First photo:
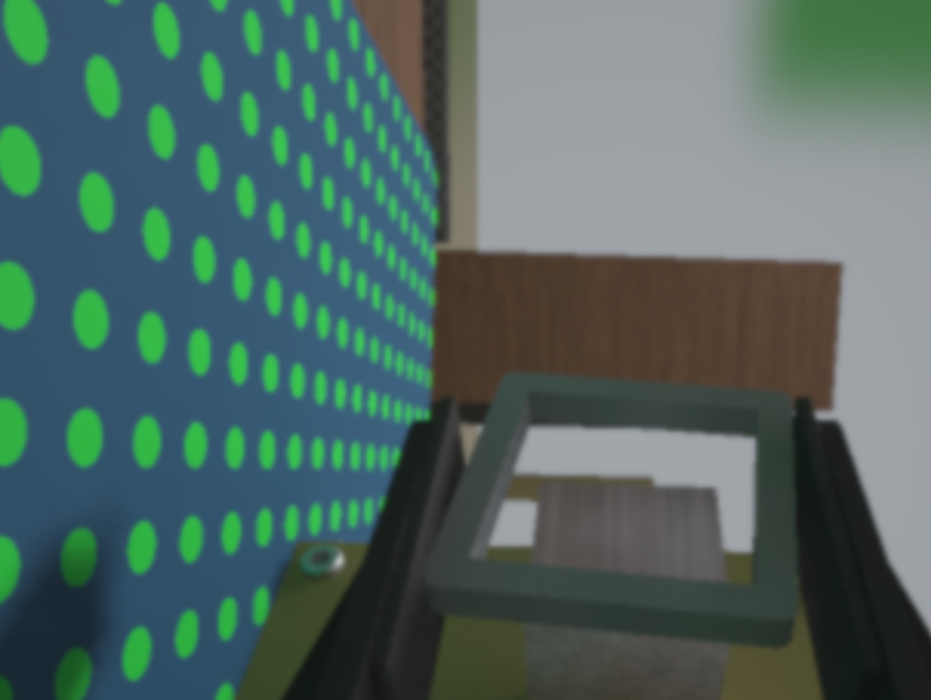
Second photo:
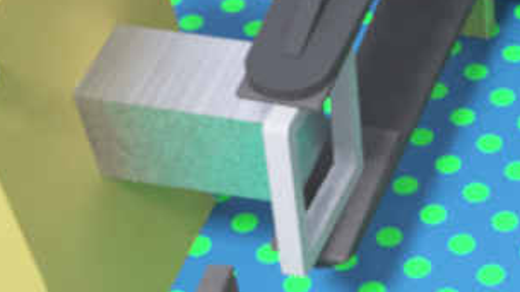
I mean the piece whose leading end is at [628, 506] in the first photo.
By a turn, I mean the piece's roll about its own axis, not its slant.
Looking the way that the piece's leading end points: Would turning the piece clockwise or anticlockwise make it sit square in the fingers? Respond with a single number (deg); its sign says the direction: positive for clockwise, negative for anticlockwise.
-7
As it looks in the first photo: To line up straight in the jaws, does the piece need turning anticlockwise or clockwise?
Anticlockwise
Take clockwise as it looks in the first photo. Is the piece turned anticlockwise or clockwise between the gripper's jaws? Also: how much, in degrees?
7 degrees clockwise
